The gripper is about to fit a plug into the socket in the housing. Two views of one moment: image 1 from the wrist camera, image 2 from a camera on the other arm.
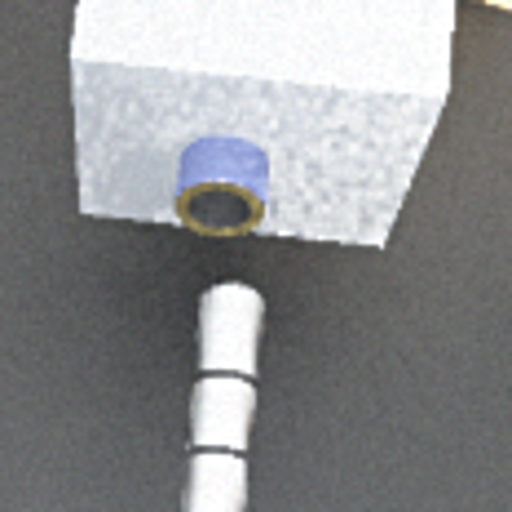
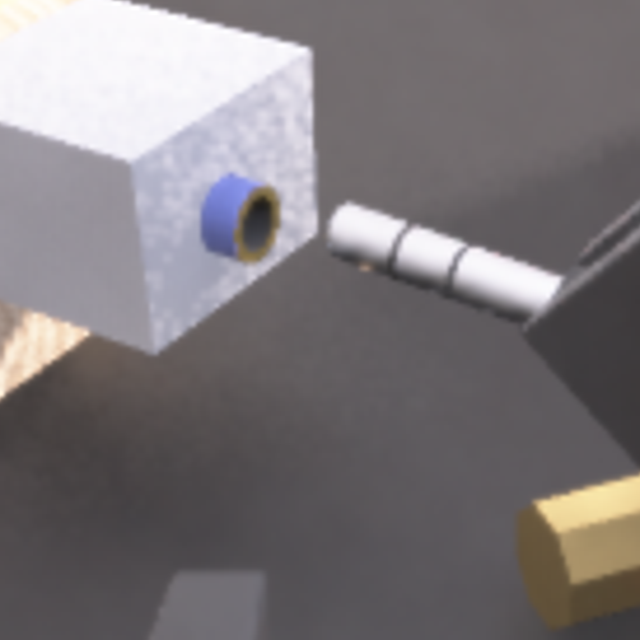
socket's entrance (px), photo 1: [219, 209]
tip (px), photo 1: [233, 293]
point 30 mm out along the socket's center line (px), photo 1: [187, 491]
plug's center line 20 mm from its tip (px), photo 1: [214, 490]
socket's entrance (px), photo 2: [257, 224]
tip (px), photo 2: [336, 228]
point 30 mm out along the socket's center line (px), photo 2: [477, 292]
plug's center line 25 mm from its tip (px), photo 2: [525, 295]
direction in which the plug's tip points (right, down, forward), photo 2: [-0.85, -0.40, 0.34]
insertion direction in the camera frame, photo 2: [-0.84, -0.36, 0.39]
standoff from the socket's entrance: 9.6 mm
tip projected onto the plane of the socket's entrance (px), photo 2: [268, 207]
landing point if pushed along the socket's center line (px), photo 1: [242, 205]
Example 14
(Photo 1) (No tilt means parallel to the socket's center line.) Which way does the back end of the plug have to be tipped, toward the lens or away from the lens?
Toward the lens
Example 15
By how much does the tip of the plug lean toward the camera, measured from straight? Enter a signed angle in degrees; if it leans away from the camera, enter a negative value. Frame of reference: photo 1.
3°
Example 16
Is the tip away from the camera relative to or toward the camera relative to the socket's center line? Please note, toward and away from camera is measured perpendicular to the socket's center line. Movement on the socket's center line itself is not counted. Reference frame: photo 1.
toward
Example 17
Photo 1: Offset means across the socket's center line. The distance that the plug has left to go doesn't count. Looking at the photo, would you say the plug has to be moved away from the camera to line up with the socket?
Yes
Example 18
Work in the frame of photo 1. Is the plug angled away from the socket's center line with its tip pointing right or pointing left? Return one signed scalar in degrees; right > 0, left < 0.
-1
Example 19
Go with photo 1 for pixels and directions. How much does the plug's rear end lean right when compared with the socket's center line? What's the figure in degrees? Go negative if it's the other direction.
1
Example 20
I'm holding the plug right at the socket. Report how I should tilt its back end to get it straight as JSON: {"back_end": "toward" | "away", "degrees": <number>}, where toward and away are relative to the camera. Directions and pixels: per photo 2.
{"back_end": "toward", "degrees": 3}
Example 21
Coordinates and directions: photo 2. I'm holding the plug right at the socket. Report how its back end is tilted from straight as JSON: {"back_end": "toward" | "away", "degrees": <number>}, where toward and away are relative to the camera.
{"back_end": "away", "degrees": 3}
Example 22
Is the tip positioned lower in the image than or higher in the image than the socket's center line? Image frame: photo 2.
higher
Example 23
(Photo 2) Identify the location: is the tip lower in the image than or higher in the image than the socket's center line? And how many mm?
higher, 2.2 mm
